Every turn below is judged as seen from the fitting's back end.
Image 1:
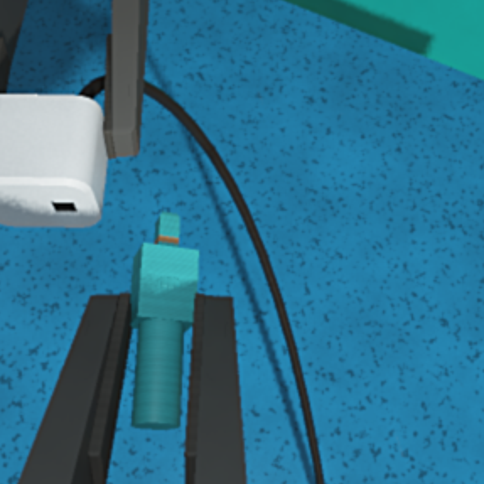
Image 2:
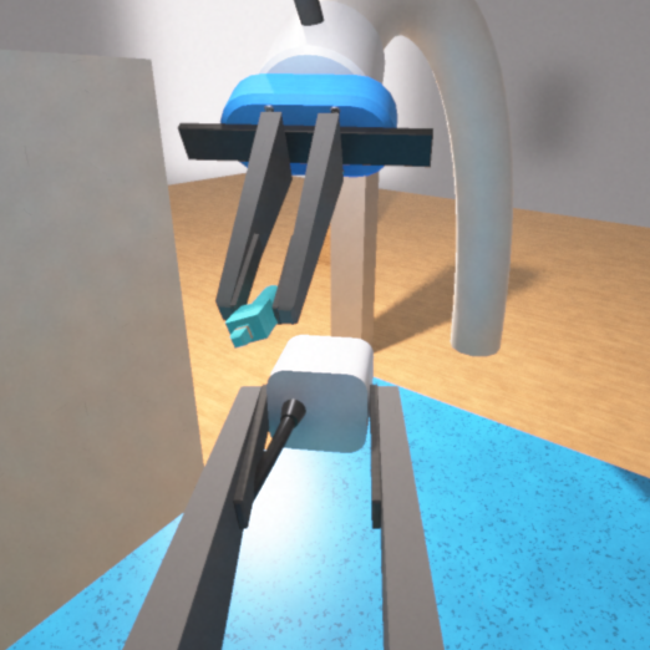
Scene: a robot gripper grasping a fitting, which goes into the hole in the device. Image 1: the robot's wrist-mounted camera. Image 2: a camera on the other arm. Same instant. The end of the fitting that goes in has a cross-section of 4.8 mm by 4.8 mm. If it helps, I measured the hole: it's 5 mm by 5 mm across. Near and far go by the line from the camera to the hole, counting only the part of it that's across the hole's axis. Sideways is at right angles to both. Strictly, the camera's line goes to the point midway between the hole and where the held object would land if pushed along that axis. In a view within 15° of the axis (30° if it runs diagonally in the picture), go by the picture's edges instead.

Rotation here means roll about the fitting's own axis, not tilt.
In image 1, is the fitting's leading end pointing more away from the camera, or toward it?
away
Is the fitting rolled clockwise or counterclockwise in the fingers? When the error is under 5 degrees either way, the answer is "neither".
clockwise
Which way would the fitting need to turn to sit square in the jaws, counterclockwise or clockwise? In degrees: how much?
18.9 degrees counterclockwise
